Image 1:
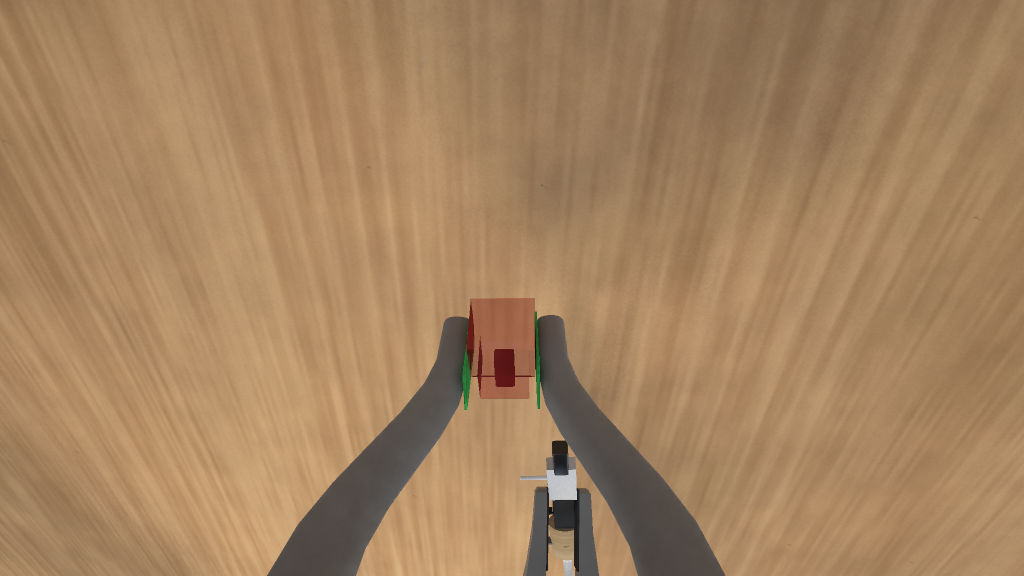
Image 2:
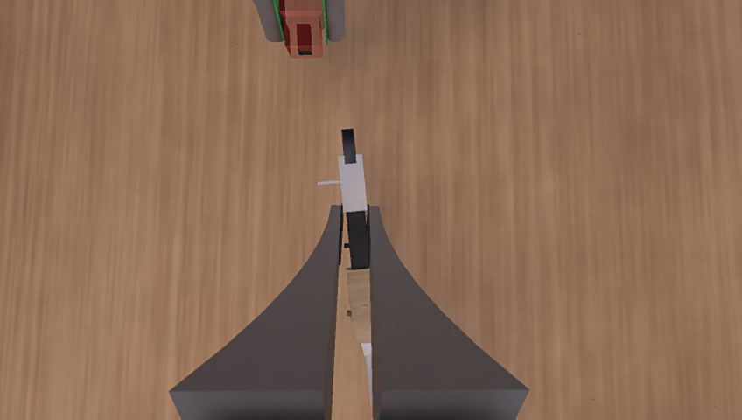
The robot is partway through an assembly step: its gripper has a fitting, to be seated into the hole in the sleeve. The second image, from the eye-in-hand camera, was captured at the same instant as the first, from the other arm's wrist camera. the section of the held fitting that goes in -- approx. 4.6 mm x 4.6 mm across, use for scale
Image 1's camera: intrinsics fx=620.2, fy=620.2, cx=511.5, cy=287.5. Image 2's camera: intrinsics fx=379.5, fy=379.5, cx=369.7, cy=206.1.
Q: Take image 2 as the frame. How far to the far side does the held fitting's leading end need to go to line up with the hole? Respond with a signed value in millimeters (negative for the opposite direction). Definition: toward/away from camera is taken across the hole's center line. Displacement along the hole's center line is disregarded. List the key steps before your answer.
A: Image 2: tip at (347, 129), hole at (304, 53)
Image 1: tip at (559, 447), hole at (505, 379)
Let g be the gap along the axis, d the offset away from image 2's camera, and s the offset to the right in image 2
s ≈ 14.4 mm
In image 2 it looks 25.7 mm out along the axis: 0.95 g + 0.31 d - 0.02 s = 25.7
In image 1 it looks 20.4 mm out along the axis: 0.57 g - 0.82 d + 0.02 s = 20.4
Solving: g = 28.8 mm, d = -4.5 mm
Answer: 4.5

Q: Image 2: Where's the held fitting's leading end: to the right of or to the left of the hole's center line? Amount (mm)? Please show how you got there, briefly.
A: Tip at (347, 129), hole at (304, 53)
Gap along the axis ≈ 28.7 mm
Pushed straight in, it lands at (344, 48)
Its miss has a component of 39.7 px right
Scale that way ≈ 2.76 px/mm
Offset = 39.7 / 2.76 = 14.4 mm
Answer: 14.4 mm right

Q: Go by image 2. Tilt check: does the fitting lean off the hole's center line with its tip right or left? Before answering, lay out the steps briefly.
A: Tip at (347, 129)
50 mm back along its center line: (360, 263)
If it were straight, that would be at (352, 264)
The difference has a component of 8.0 px right
At about 2.67 px/mm, that's 8.0 / 2.67 = 3.0 mm
Its back end leans asin(3.0 / 50) = 3° that way, so its tip points left
Answer: left
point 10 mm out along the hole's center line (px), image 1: (506, 400)
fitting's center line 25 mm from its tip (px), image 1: (562, 486)
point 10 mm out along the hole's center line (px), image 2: (306, 80)
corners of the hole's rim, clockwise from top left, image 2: (297, 50), (310, 50), (312, 55), (299, 55)
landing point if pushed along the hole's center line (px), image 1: (562, 391)
